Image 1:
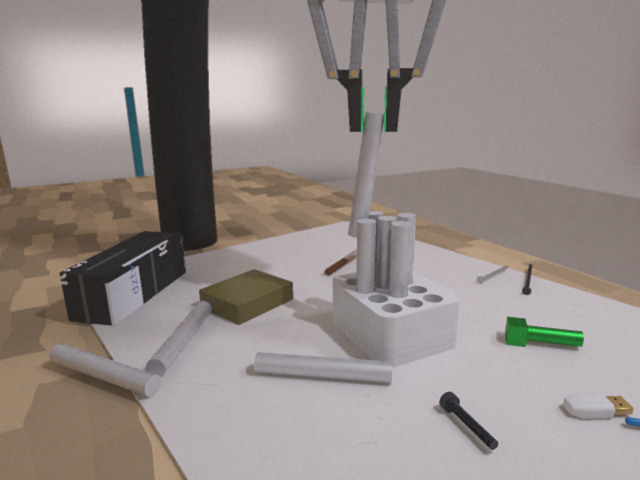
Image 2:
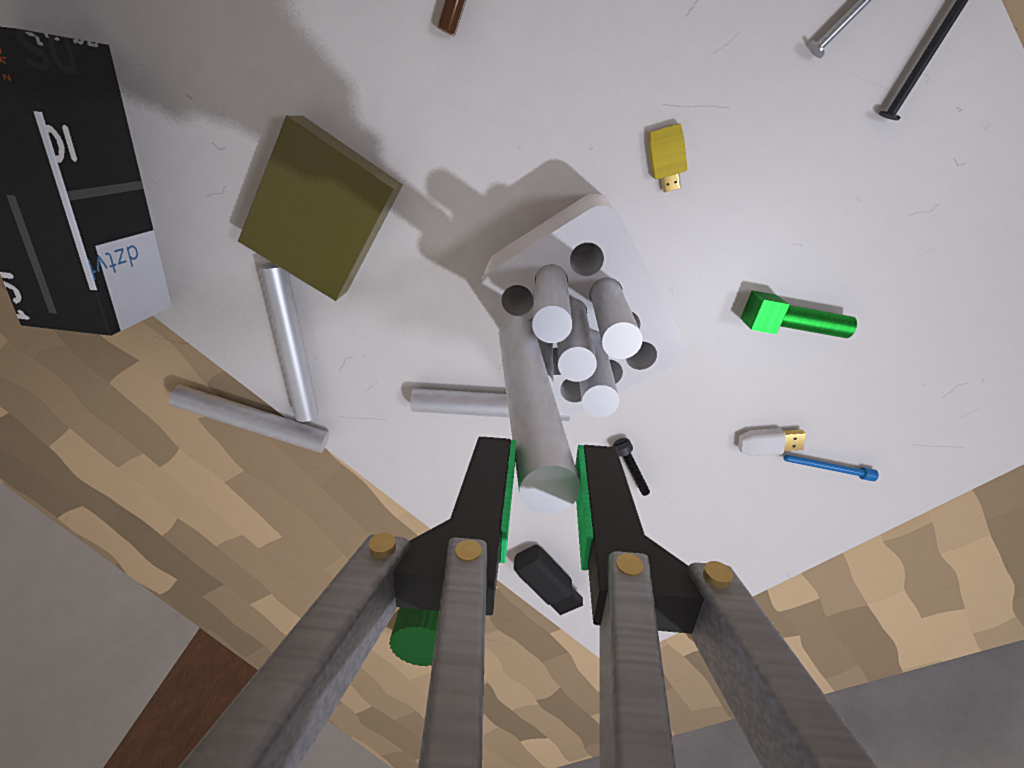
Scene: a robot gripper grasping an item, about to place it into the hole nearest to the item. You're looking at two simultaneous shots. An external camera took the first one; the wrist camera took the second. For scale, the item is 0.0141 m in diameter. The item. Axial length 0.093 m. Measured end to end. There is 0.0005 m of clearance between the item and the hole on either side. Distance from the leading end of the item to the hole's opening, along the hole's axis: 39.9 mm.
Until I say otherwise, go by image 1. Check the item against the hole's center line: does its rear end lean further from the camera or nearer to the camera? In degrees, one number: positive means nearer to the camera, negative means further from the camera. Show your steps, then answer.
If it were straight, the item would be seen about 73° from end-on
It's seen about 73° from end-on
Its rear end leans 73 - 73 = 0°
Answer: 0
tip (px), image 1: (356, 235)
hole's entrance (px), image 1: (353, 281)
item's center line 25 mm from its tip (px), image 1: (361, 204)
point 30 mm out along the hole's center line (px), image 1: (354, 246)
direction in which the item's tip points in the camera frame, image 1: [-0.12, 0.94, 0.32]
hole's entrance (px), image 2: (517, 300)
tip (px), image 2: (516, 333)
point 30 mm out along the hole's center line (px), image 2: (513, 323)
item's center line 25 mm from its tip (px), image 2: (522, 360)
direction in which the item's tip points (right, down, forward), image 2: [-0.07, -0.47, 0.88]
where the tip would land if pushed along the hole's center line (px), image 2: (521, 300)
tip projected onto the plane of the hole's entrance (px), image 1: (356, 282)
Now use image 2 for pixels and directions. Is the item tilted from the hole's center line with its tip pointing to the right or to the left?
left
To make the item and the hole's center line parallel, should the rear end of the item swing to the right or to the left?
left
